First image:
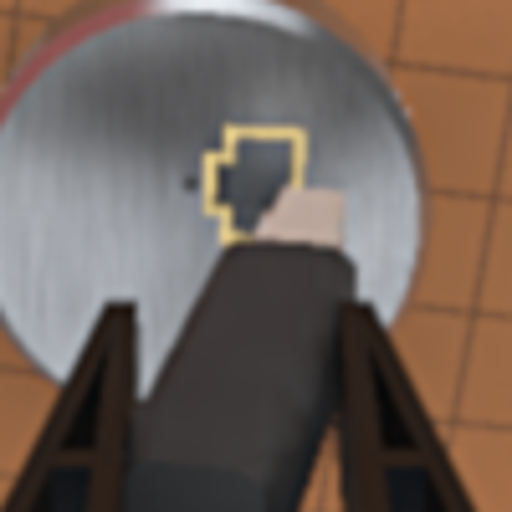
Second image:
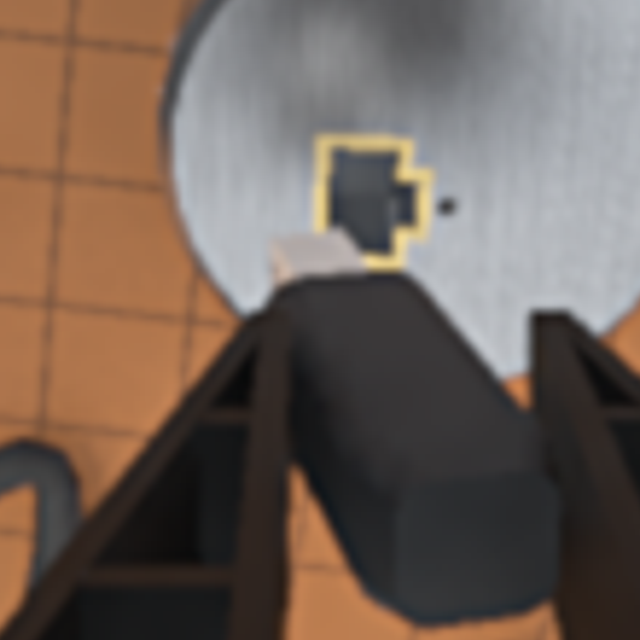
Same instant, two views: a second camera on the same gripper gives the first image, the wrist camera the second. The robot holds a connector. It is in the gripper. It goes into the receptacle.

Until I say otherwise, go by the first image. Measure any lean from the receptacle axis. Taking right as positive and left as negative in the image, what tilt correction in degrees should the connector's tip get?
-14°
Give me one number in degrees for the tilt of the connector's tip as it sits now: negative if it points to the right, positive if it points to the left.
-14°
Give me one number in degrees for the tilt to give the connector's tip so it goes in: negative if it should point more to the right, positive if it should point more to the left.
+14°
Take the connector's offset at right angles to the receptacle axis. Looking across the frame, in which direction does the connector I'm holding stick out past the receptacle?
To the right.
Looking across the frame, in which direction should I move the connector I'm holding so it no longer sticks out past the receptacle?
To the left.
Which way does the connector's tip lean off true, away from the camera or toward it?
Toward
